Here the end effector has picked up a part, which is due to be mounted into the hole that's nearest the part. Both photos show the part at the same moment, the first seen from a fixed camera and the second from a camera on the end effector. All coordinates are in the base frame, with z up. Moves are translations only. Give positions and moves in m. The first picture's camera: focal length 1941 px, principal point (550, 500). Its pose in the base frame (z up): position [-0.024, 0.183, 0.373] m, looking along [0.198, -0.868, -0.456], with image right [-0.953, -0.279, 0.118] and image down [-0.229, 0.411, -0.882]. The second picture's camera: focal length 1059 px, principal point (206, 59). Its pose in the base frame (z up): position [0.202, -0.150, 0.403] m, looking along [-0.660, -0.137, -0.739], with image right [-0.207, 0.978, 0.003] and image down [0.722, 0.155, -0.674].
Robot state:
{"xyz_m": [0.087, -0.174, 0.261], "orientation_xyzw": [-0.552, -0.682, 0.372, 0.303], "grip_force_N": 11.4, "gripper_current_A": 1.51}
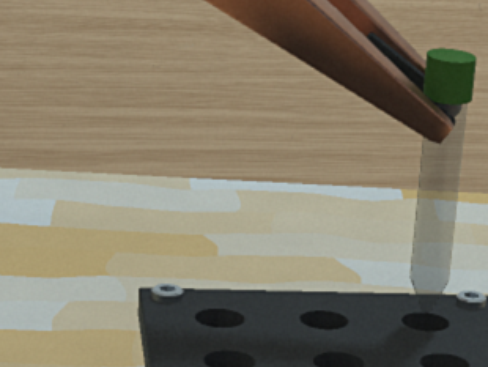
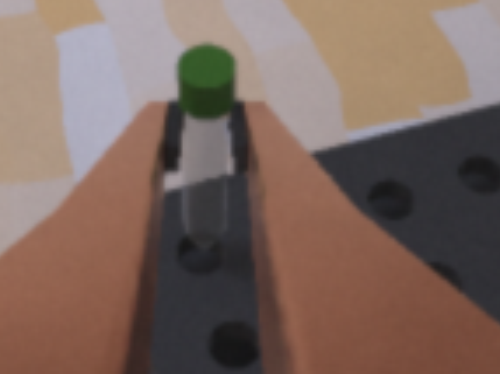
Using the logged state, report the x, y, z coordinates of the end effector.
[0.087, -0.174, 0.261]
